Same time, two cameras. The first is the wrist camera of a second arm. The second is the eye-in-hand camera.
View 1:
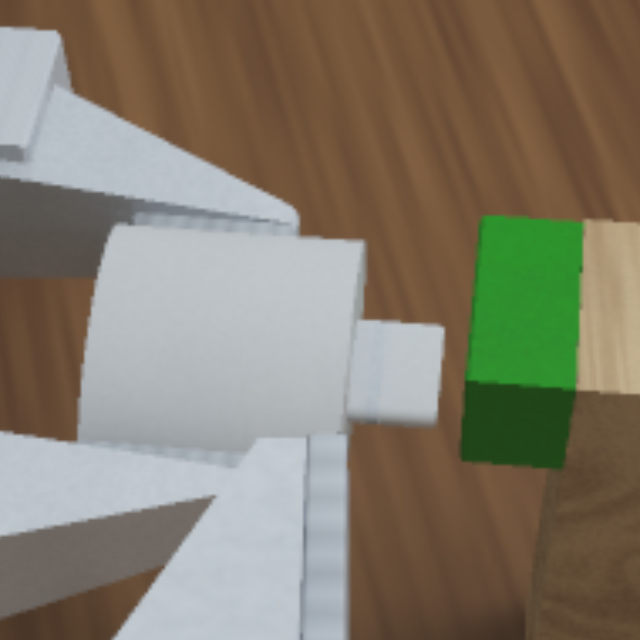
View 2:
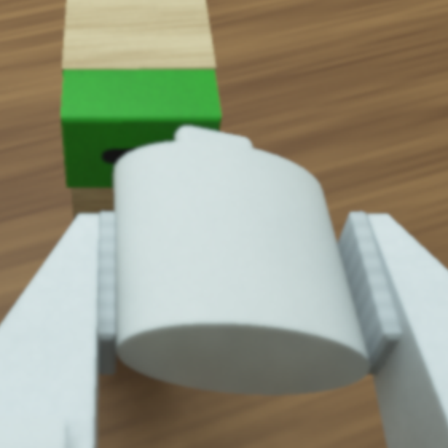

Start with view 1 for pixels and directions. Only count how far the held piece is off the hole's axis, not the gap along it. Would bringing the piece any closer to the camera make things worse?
Yes
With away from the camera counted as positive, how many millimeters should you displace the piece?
10.2 mm
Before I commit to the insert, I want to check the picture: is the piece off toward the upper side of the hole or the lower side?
It's off toward the lower side in the picture.
